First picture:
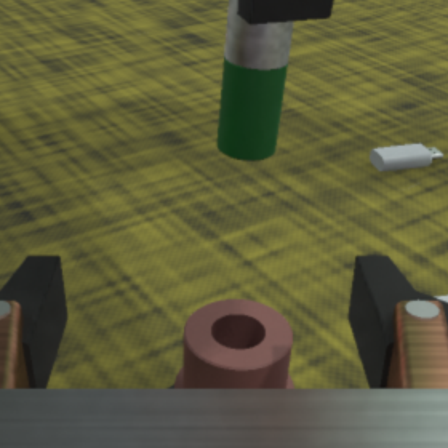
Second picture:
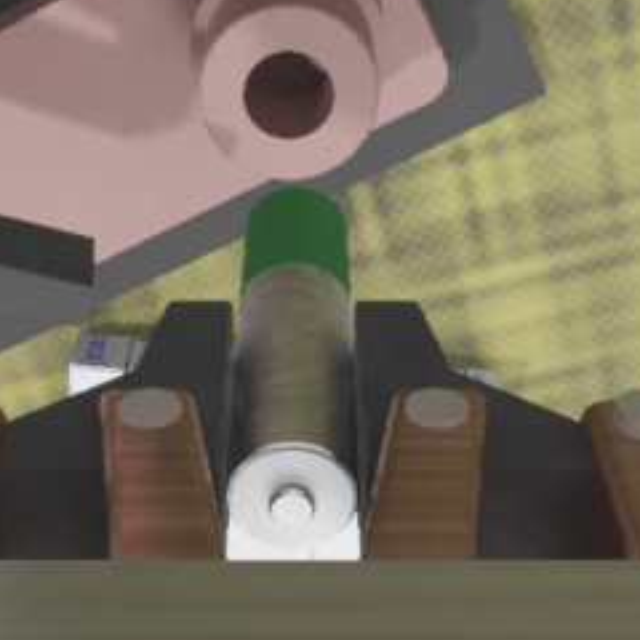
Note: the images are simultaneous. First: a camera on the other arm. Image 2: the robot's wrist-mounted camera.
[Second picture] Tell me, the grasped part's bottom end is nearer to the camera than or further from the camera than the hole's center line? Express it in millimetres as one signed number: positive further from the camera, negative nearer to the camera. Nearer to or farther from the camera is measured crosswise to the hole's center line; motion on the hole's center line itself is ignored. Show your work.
The second picture: tip at [296, 231], hole at [288, 95]
The first picture: tip at [245, 148], hole at [238, 331]
Let g be the gap along the axis, d the offset away from the second picture's camera, and s the offset to the right in the second picture
s ≈ 0.9 mm
In the second picture it looks 13.5 mm out along the axis: 0.34 g + 0.94 d - 0.01 s = 13.5
In the first picture it looks 32.2 mm out along the axis: 0.77 g + 0.25 d + 0.59 s = 32.2
Solving: g = 41.3 mm, d = -0.6 mm
So: -0.6
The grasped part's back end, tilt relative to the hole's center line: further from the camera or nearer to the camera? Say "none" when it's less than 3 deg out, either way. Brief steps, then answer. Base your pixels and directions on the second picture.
Tip at [296, 231]
30 mm back along its center line: [293, 397]
If it were straight, that would be at [297, 384]
The difference has a component of 13.5 px further from the camera
At about 10.03 px/mm, that's 13.5 / 10.03 = 1.3 mm
Its back end leans asin(1.3 / 30) = 2° that way, so its tip points nearer to the camera
So: none
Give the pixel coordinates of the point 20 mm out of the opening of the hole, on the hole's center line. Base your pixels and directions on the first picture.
[243, 252]
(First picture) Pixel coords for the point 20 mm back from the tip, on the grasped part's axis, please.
[259, 32]
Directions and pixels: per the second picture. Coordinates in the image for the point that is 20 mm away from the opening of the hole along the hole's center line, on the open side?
[288, 156]
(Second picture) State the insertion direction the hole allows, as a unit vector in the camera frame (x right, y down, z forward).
[0.00, -0.55, 0.84]
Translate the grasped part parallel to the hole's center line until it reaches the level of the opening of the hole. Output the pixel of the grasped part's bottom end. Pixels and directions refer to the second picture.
[295, 91]
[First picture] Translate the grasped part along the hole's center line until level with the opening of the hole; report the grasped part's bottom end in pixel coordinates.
[234, 329]
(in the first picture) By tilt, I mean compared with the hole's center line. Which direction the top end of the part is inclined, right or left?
It is inclined to the right.
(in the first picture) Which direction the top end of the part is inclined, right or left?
It is inclined to the right.
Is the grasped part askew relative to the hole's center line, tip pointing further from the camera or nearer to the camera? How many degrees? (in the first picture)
Nearer, 1 deg
